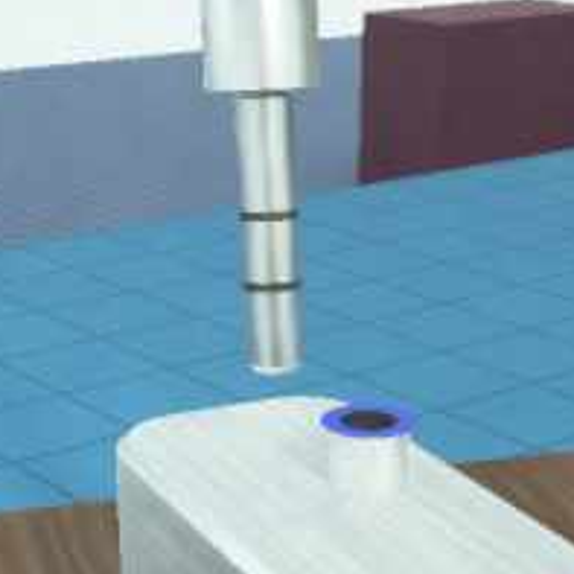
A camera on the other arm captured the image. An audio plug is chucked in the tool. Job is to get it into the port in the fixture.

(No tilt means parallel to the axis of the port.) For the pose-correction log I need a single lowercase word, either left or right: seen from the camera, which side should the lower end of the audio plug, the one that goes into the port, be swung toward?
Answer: left

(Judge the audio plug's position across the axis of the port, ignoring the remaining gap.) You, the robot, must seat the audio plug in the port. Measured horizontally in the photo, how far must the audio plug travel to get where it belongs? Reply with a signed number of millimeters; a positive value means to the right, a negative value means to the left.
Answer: +10 mm

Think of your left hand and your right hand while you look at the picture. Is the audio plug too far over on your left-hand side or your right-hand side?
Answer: It's too far over on the left-hand side.

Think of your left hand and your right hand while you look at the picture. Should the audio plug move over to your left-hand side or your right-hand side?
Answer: It should move over to the right-hand side.

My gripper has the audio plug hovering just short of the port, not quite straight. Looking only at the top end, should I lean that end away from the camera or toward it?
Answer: Toward the camera.

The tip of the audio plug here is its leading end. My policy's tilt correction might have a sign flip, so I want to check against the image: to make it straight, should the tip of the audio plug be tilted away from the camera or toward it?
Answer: The tip should be tilted away from the camera.
